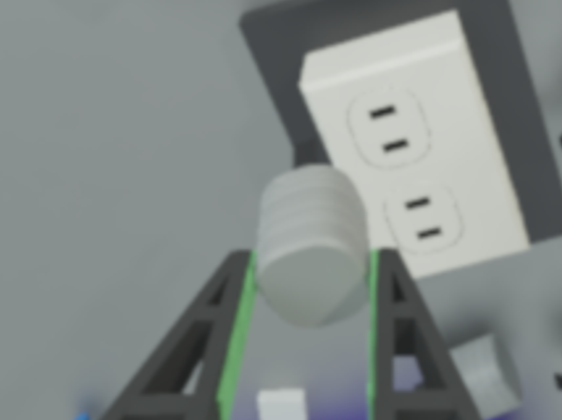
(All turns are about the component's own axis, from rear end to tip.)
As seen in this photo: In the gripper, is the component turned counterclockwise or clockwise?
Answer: Counterclockwise
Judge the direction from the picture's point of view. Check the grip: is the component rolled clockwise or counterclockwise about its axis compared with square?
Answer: Counterclockwise
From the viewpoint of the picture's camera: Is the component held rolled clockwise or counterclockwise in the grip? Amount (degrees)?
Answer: Counterclockwise, 19°
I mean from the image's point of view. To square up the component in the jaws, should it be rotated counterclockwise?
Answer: No
